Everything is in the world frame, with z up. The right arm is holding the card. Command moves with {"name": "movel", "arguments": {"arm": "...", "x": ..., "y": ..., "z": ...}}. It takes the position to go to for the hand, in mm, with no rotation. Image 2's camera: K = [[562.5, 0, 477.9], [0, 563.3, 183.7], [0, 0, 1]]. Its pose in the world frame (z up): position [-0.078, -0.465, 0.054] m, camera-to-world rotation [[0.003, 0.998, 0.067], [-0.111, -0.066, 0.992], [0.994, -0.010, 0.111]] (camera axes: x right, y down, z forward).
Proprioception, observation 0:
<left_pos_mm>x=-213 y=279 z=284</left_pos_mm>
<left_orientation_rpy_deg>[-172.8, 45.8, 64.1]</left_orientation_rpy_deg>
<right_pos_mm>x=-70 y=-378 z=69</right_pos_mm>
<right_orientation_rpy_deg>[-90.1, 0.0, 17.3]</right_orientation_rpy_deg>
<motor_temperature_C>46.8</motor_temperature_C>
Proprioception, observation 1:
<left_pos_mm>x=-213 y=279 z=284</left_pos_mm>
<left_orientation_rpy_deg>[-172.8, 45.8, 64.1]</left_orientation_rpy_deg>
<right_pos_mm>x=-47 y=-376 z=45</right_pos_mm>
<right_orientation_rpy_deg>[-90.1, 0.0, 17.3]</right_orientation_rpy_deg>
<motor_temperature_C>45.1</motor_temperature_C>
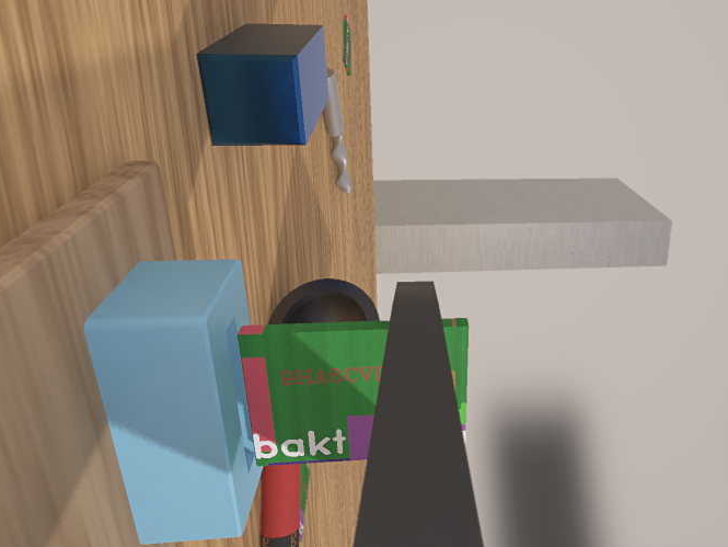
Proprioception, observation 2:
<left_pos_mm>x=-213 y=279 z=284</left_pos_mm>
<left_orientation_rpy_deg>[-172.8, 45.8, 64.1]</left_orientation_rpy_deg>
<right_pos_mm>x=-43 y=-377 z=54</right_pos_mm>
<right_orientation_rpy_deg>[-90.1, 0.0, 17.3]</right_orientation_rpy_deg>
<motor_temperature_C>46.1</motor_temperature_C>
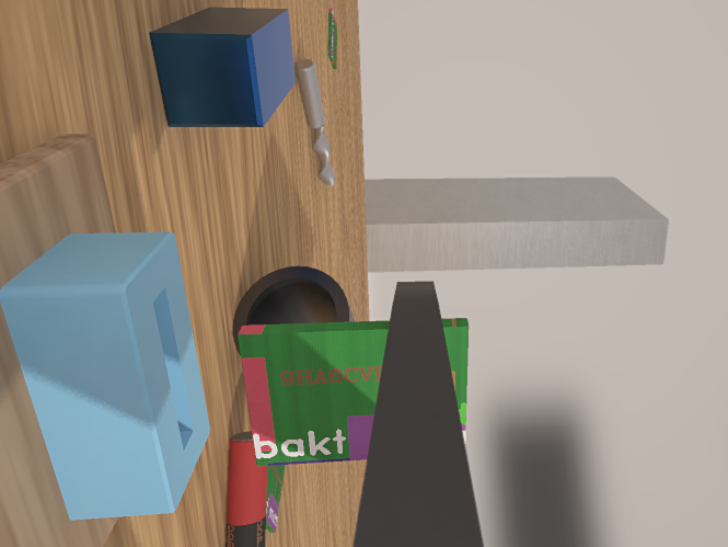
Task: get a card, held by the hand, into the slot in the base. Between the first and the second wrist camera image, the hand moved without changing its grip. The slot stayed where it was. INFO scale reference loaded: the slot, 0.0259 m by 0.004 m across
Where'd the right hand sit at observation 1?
x=-47 y=-376 z=45

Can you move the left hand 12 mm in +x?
{"name": "movel", "arguments": {"arm": "left", "x": -201, "y": 279, "z": 284}}
